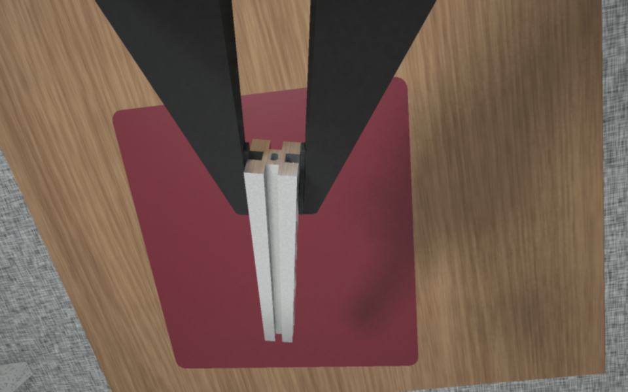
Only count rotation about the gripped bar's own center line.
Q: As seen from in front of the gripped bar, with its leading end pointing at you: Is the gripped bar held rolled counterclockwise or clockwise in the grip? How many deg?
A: 6° counterclockwise
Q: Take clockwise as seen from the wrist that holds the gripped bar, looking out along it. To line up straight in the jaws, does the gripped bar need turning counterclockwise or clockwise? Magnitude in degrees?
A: 6° counterclockwise
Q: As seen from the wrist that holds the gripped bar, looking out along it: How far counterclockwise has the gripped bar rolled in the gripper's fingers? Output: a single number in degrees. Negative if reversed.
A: -6
